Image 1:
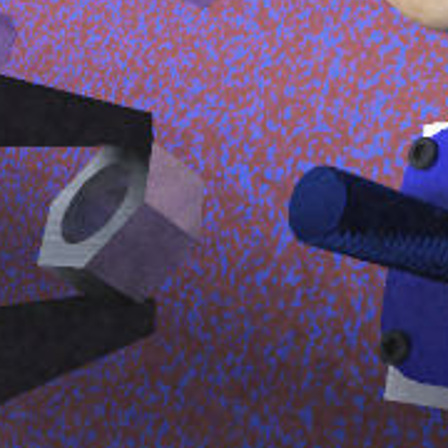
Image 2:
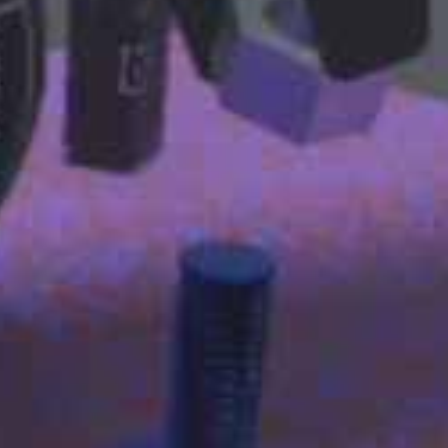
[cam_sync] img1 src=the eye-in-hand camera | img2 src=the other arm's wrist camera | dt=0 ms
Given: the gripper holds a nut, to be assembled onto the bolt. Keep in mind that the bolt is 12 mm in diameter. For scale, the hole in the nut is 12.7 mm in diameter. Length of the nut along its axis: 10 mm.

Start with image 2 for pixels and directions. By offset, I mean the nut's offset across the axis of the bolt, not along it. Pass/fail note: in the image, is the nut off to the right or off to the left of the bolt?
Off to the right

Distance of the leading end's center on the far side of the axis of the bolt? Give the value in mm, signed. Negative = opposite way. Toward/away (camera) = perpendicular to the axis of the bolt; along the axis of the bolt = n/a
+16.5

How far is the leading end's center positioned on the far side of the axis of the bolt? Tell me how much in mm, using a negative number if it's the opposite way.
+16.5

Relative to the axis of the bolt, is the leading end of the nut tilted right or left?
Left

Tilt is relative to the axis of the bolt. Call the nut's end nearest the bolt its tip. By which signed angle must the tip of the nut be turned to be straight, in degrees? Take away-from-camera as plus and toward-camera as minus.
-15°
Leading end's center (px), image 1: (150, 240)
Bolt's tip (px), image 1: (314, 203)
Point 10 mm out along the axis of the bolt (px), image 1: (260, 185)
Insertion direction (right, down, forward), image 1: [0.65, 0.27, 0.71]
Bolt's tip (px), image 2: (227, 256)
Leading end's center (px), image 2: (289, 96)
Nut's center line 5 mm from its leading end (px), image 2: (301, 61)
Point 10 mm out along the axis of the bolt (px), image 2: (236, 175)
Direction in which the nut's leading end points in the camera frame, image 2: [-0.24, 0.68, 0.69]
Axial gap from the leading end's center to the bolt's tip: 15.3 mm
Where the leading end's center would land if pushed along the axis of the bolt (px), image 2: (275, 213)
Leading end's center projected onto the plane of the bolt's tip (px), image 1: (236, 262)
